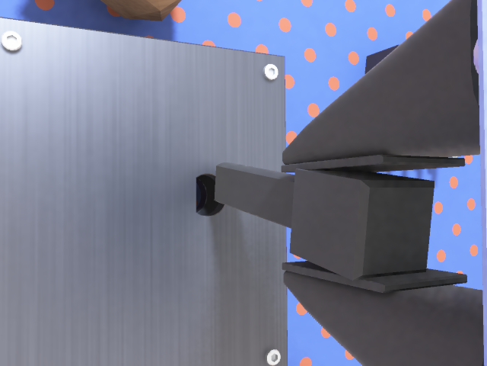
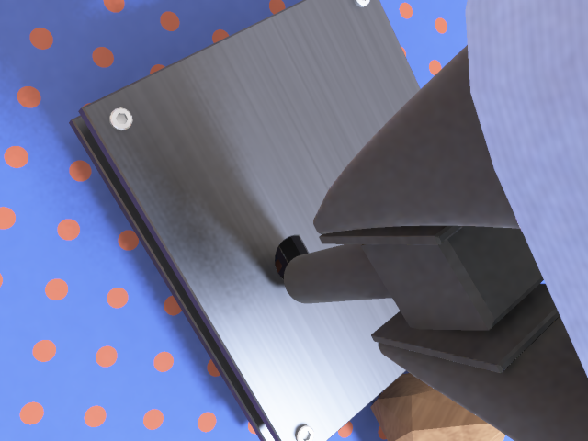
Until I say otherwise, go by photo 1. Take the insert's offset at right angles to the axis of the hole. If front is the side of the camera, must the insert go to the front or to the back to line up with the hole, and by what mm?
To the front, 2.8 mm.
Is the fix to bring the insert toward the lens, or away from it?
Toward the lens, 2.8 mm.
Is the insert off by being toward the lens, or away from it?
Away from the lens, 2.8 mm.
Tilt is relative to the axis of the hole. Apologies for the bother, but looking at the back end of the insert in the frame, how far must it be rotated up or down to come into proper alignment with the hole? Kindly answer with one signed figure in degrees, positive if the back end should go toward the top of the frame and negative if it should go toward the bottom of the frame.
+8°
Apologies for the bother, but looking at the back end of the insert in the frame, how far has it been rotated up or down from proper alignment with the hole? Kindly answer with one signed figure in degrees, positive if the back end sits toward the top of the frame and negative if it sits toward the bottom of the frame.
-8°
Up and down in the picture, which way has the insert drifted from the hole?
Up
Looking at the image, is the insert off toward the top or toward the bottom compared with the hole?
It's off toward the top of the image.
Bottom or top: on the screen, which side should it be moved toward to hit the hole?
bottom
